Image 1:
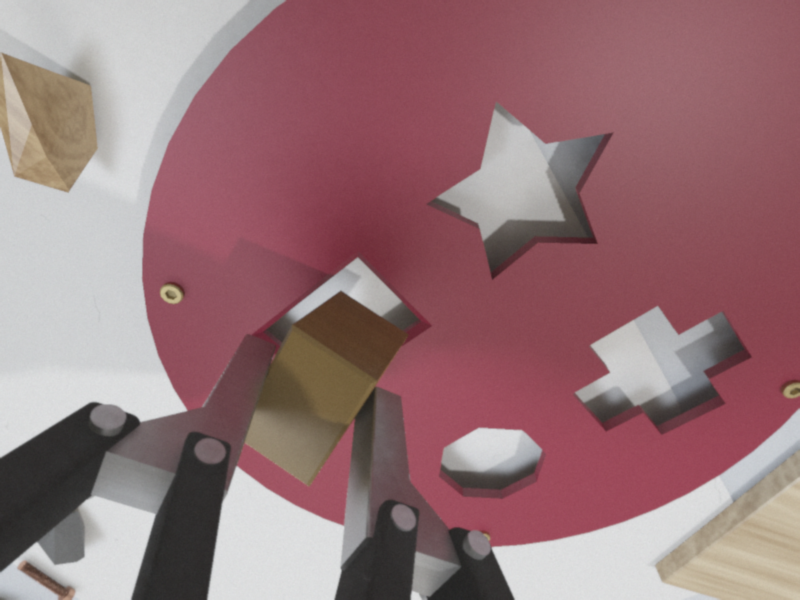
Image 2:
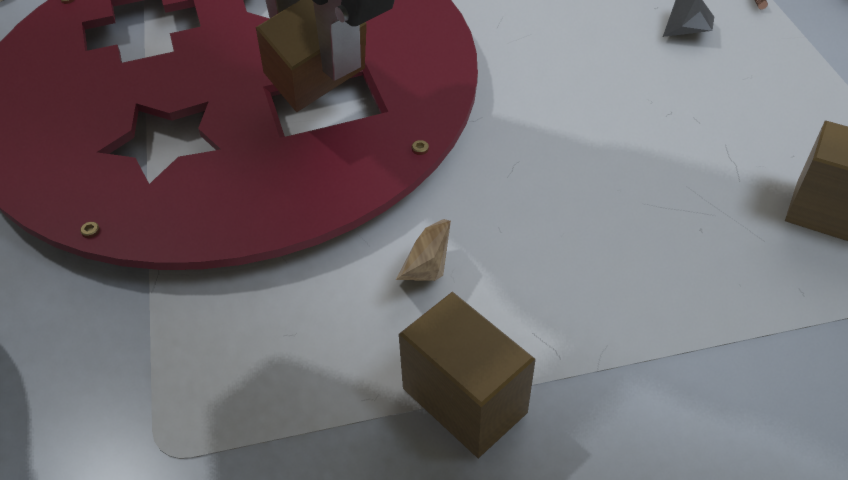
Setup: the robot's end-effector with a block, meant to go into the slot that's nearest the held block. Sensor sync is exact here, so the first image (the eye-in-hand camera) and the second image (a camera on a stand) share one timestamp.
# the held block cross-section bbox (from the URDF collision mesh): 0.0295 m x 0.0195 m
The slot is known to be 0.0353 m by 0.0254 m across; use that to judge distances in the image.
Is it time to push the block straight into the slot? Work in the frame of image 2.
Not yet. Tilt the block's rear end 2.6 degrees left and 21.4 degrees to the far side, pivoting on its leading end. Twist it 21.1 degrees clockwise, as seen from its rear end. Move the block 0.0021 m right. Then slide it straight in.
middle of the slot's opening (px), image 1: (341, 330)
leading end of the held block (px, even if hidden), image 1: (347, 358)
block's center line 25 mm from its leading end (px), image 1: (307, 401)
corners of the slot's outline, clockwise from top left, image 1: (261, 335), (357, 260), (422, 325), (327, 389)
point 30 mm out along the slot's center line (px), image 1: (328, 410)
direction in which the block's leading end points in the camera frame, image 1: [0.23, -0.26, 0.94]
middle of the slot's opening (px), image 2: (324, 98)
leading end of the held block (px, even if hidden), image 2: (314, 71)
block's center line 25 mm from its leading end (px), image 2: (311, 31)
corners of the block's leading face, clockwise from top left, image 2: (266, 73), (331, 33), (361, 69), (297, 111)
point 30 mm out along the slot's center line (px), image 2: (314, 29)
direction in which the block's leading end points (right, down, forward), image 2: [-0.07, 0.34, 0.94]
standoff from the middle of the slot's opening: 0.0115 m
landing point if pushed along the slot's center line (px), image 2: (318, 96)
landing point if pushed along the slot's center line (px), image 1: (350, 331)
